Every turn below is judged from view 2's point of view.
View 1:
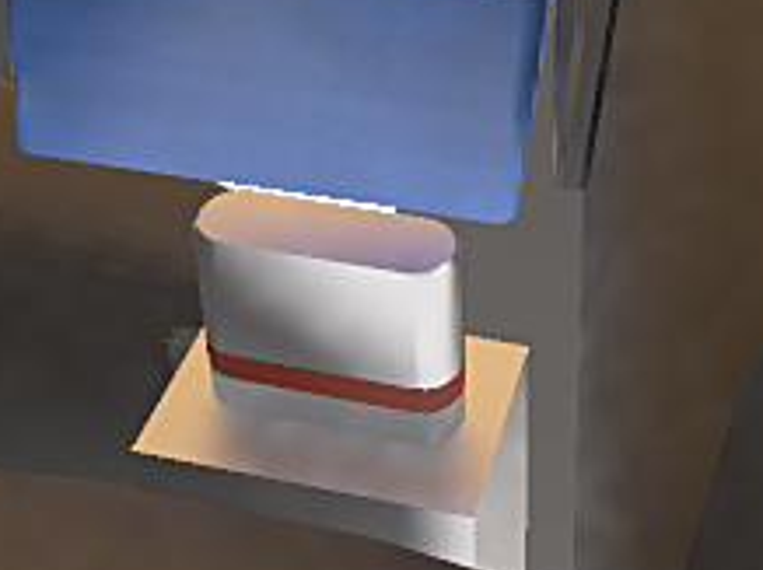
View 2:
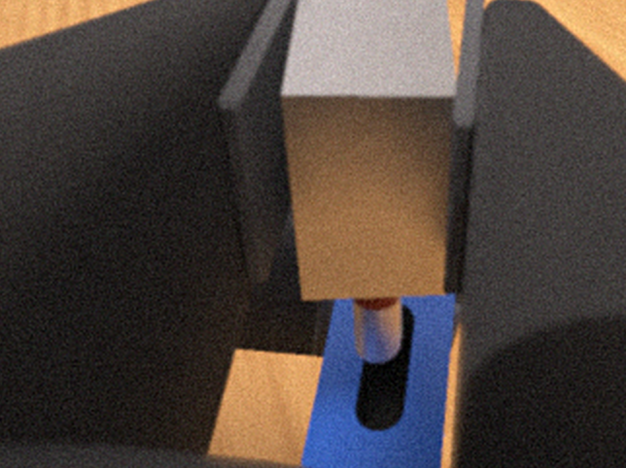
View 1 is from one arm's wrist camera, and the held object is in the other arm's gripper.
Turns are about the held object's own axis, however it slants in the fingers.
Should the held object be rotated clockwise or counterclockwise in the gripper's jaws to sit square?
clockwise
